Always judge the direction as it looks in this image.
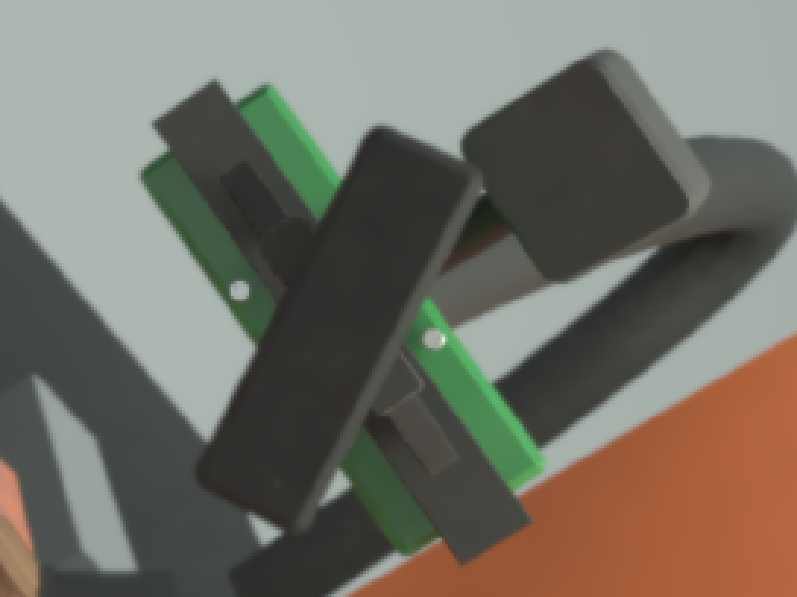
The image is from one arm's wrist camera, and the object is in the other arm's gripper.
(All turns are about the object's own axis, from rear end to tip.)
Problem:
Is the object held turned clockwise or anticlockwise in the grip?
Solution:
anticlockwise
